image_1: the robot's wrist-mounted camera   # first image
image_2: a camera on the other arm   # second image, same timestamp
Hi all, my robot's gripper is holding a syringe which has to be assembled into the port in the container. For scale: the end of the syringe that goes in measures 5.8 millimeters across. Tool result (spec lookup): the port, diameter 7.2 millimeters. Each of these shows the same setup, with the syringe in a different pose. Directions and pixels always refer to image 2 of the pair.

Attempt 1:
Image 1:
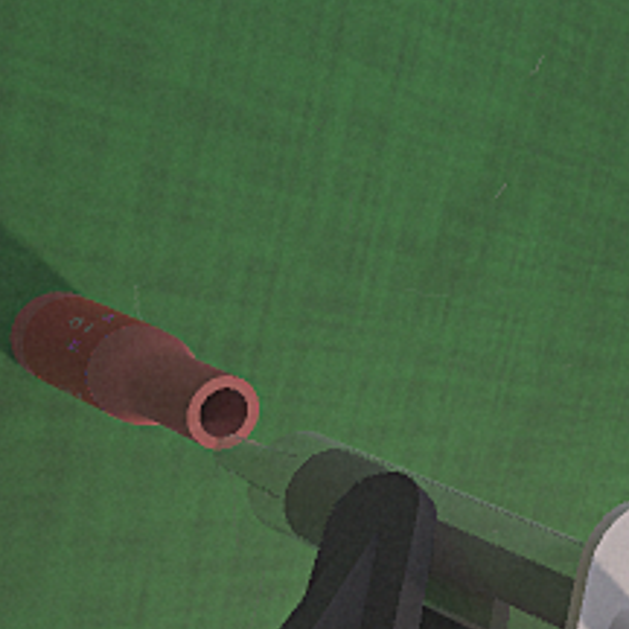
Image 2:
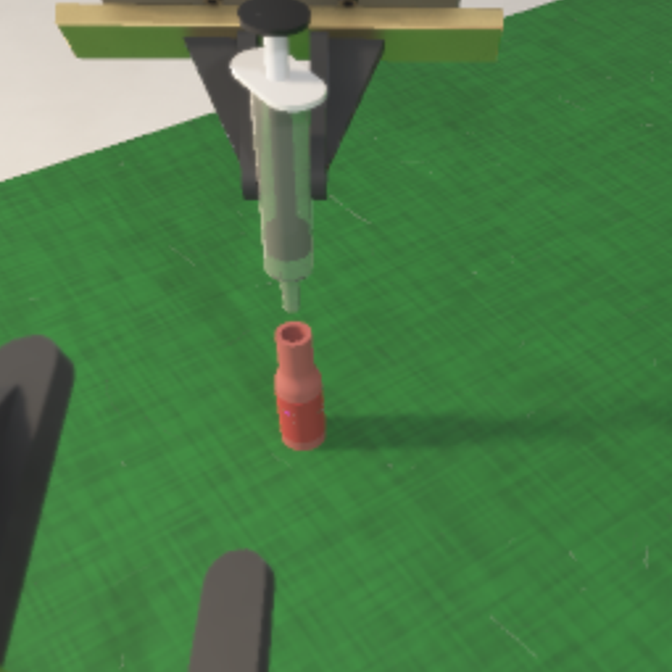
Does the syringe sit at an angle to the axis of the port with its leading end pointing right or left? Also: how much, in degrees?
2° left

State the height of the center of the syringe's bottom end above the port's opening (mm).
6.3

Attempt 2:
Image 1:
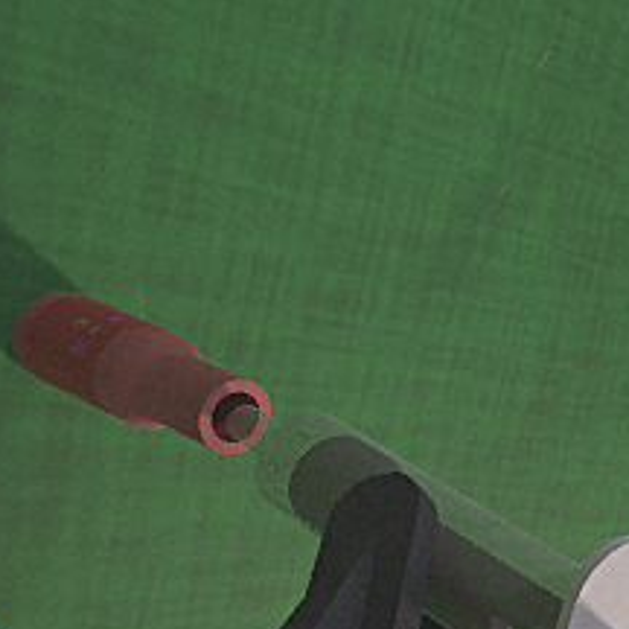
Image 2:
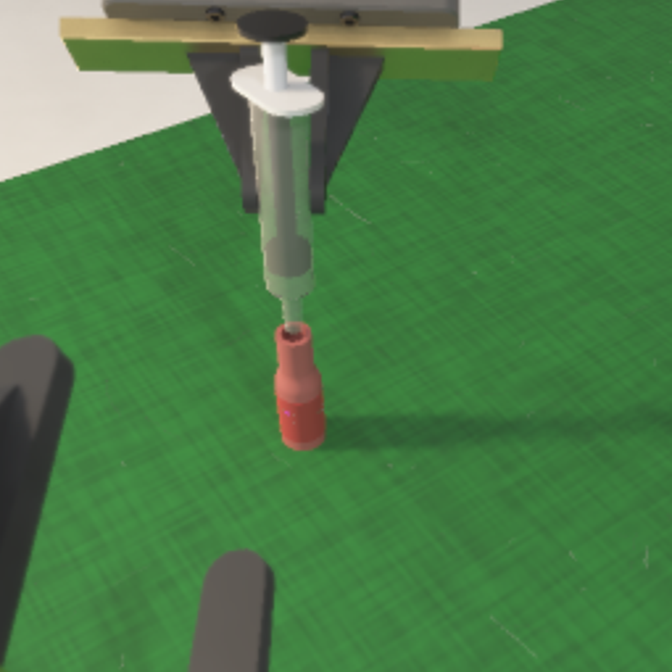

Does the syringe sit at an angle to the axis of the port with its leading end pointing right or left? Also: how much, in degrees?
2° left

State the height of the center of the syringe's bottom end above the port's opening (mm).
1.8

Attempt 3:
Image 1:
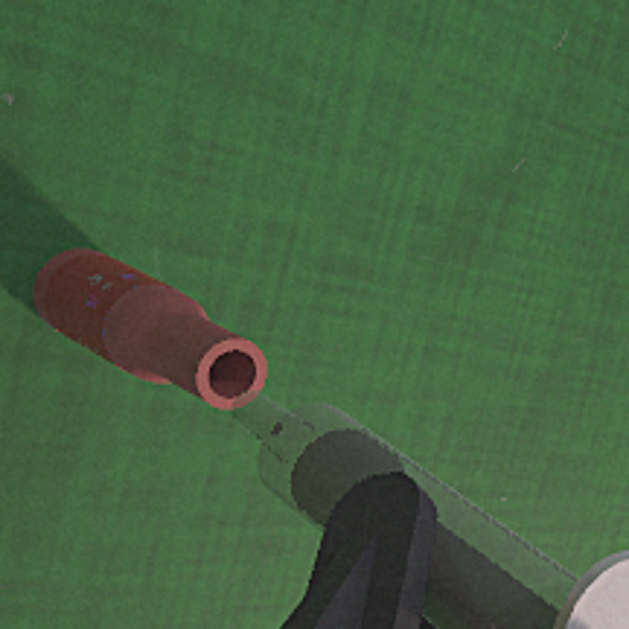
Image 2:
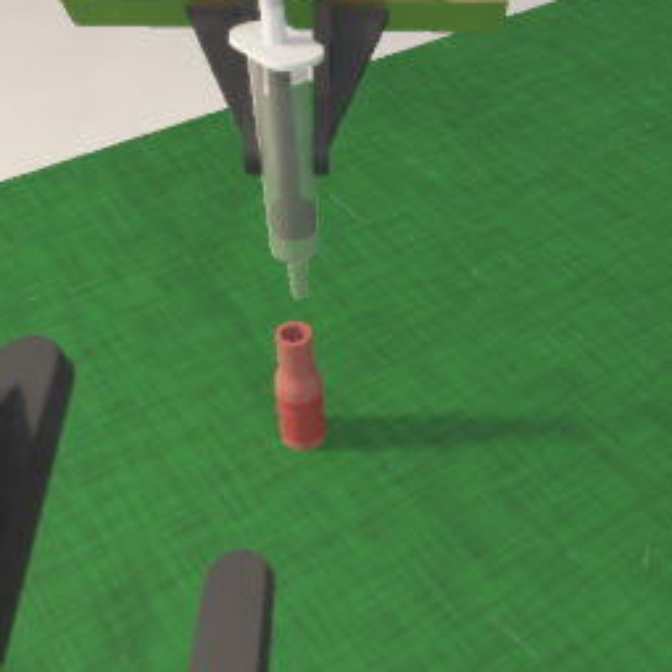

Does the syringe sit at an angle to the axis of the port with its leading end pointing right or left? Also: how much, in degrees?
0°

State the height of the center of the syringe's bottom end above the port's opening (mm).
11.7

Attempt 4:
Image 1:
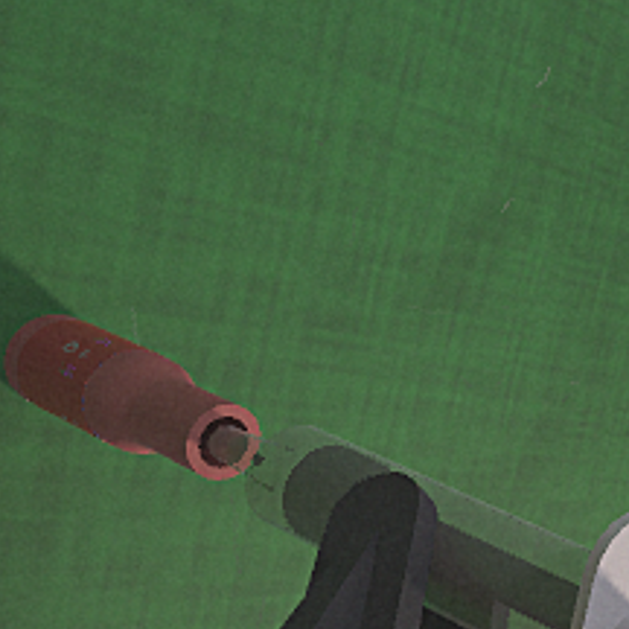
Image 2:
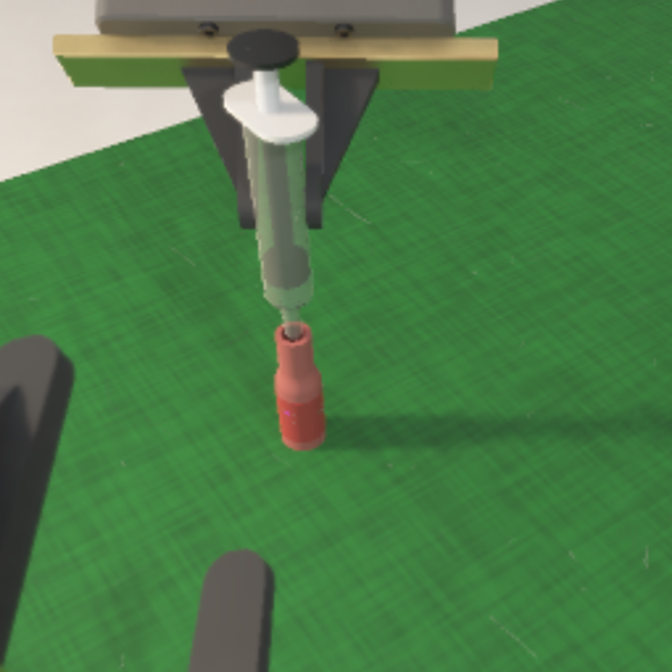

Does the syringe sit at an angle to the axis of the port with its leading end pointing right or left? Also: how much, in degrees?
0°

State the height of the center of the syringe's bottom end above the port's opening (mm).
0.1

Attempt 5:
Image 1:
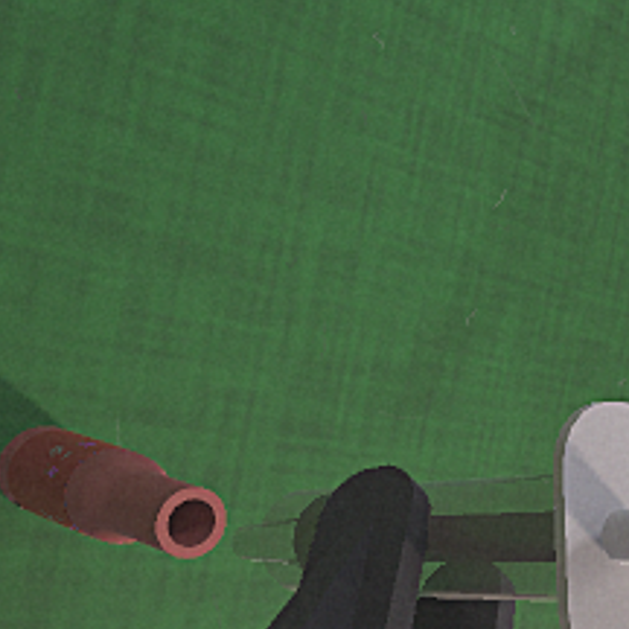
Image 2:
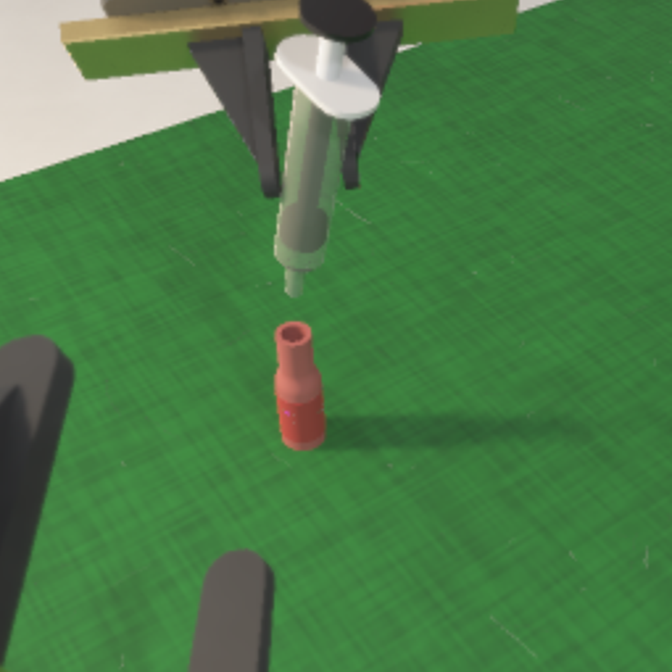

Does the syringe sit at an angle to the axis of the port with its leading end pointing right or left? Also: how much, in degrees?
10° left

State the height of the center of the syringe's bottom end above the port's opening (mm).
15.9

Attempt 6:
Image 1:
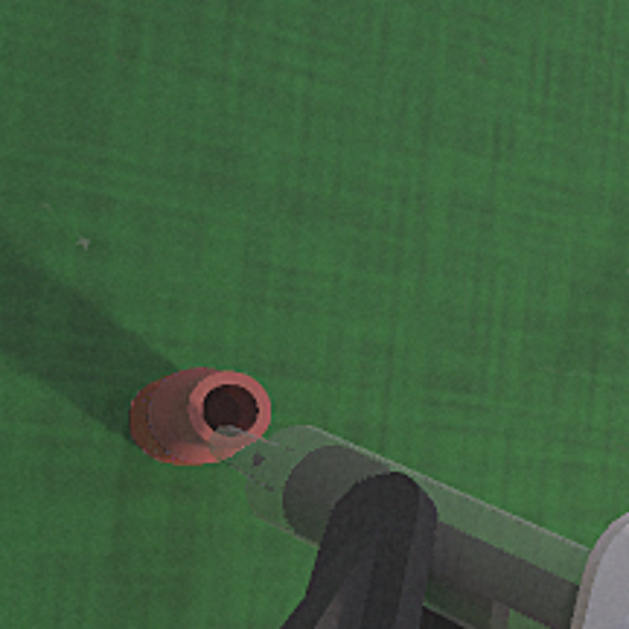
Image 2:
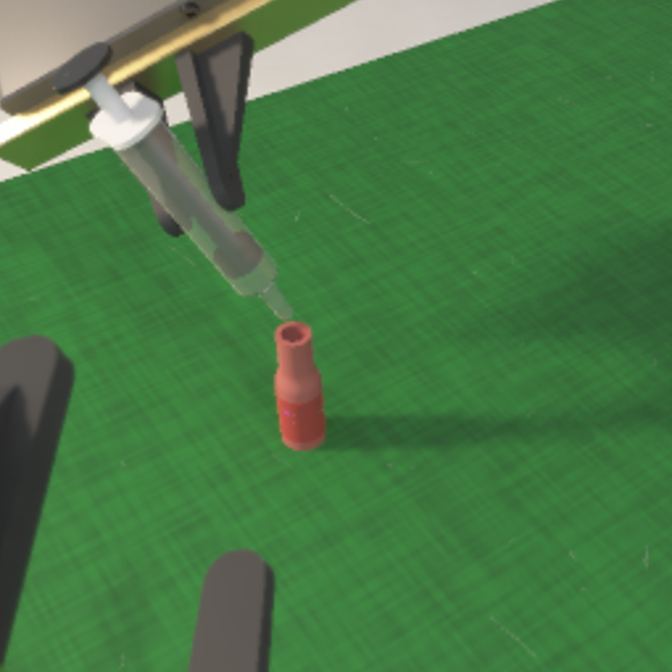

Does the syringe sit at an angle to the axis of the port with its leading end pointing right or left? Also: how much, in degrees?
28° right

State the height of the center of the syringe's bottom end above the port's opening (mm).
3.5
